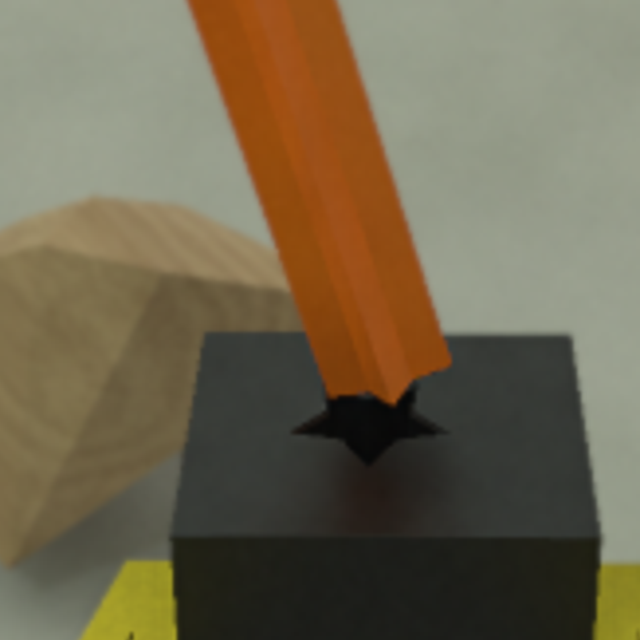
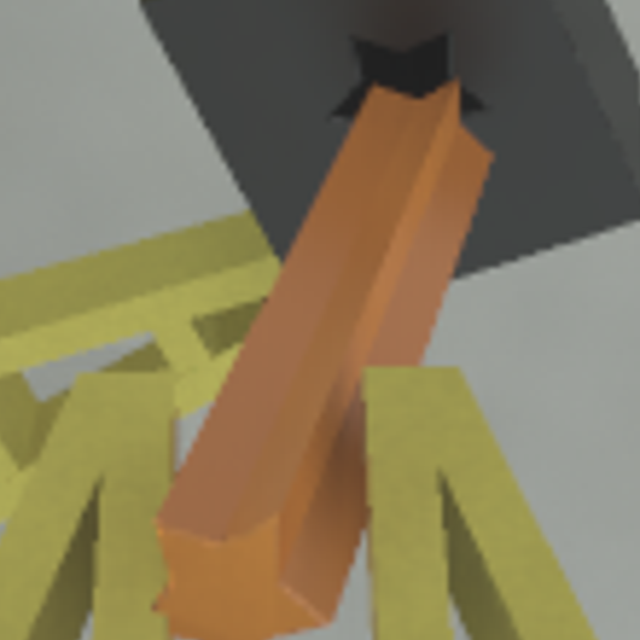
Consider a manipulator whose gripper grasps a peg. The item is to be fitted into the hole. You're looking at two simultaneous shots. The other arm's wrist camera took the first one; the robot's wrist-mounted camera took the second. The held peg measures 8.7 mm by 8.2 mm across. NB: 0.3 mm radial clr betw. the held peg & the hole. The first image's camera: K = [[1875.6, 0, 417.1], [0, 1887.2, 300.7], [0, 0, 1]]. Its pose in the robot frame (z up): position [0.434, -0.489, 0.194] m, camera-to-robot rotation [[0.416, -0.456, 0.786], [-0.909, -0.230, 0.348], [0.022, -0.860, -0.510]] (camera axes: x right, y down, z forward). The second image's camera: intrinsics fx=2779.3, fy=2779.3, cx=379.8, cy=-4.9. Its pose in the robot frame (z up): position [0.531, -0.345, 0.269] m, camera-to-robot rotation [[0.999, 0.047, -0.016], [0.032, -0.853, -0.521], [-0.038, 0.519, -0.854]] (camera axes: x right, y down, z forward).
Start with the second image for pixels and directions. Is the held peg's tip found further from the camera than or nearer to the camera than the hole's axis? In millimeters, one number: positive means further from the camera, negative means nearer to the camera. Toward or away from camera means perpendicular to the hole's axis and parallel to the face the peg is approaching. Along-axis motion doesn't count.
1.0
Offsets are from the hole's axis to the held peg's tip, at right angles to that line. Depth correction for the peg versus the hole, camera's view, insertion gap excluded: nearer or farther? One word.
nearer
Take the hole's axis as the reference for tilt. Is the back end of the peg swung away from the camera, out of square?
No
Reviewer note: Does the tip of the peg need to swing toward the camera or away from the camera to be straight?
The tip needs to swing 15° toward the camera.
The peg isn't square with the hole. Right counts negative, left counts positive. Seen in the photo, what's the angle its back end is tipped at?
7°
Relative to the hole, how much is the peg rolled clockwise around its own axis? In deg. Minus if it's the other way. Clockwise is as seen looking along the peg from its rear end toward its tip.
-3
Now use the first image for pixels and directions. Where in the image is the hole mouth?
(369, 418)
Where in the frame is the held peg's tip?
(390, 372)
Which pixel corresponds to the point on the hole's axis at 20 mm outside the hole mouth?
(369, 154)
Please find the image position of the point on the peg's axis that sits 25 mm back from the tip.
(278, 41)
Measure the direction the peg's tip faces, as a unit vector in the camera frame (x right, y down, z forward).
[0.27, 0.83, 0.49]
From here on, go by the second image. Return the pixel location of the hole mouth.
(406, 93)
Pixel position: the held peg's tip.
(422, 137)
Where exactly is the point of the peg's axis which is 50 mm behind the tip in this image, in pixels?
(276, 482)
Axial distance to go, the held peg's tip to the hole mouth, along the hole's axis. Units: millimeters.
3.3 mm
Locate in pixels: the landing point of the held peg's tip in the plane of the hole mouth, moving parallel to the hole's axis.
(424, 108)
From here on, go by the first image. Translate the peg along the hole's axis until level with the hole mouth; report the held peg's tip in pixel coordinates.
(390, 413)
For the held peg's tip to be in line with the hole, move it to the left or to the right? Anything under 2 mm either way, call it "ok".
ok
